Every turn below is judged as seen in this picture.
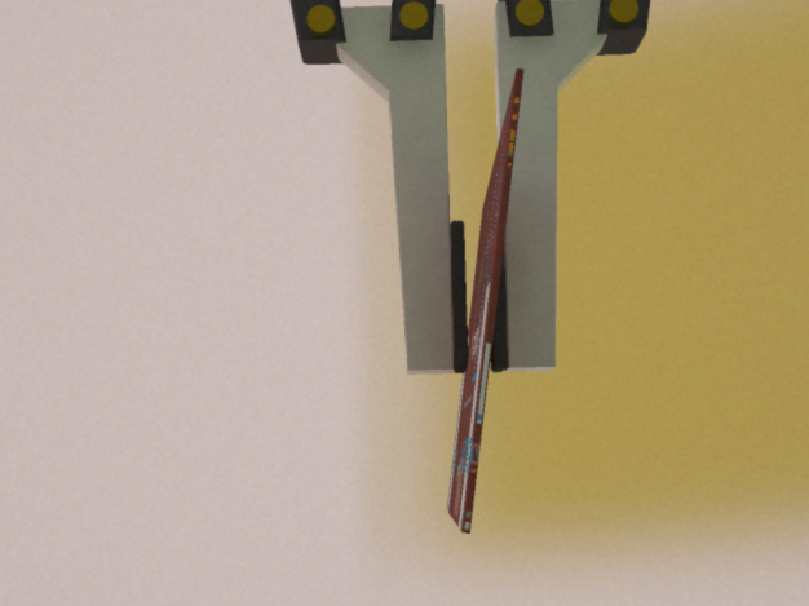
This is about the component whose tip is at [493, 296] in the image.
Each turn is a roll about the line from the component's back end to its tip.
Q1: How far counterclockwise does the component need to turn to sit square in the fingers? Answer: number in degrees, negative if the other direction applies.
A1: 8
